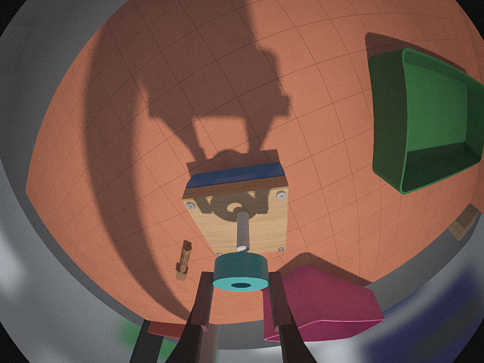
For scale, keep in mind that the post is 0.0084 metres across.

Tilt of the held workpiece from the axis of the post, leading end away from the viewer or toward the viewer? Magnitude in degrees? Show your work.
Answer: If it were straight, the held workpiece would be seen about 67° from end-on
It's seen about 67° from end-on
Its back end leans 67 - 67 = 0°
Answer: 0°

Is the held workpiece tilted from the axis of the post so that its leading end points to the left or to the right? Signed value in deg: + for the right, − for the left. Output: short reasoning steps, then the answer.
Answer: Leading end at x=241, y=263
10 mm back along its center line: x=241, y=278
If it were straight, that would be at x=241, y=278
The difference has a component of 0.0 px to the left
At about 1.75 px/mm, that's 0.0 / 1.75 = 0.0 mm
Its back end leans asin(0.0 / 10) = 0° that way
Answer: 0

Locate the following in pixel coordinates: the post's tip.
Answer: x=243, y=249

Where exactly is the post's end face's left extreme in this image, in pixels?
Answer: x=237, y=249

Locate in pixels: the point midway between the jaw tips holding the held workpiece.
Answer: x=241, y=276

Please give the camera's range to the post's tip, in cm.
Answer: 11.3 cm

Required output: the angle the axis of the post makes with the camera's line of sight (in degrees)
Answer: 63°

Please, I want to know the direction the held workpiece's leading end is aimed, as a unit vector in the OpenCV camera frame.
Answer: [0.00, -0.64, 0.77]

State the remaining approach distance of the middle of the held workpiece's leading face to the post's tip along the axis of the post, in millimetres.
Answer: 9.5 mm

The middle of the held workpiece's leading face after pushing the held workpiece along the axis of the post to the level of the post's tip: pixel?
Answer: x=241, y=249

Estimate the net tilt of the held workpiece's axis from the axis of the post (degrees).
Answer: 0°
